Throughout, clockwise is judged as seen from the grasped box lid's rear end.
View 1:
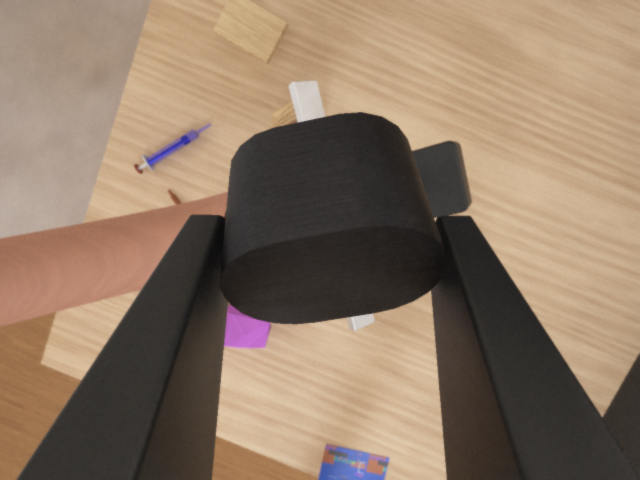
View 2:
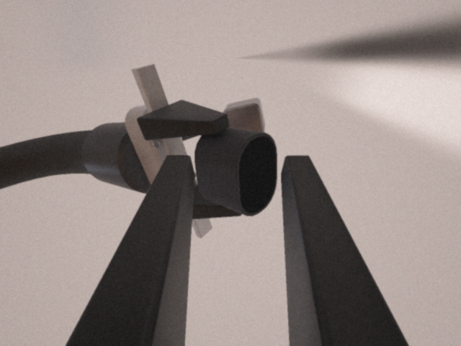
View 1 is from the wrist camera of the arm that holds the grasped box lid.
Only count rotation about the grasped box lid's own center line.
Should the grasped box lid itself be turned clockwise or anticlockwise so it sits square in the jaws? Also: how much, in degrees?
Clockwise, 10.0 deg
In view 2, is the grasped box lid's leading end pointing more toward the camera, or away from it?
Toward
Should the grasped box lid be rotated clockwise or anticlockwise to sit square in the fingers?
Clockwise
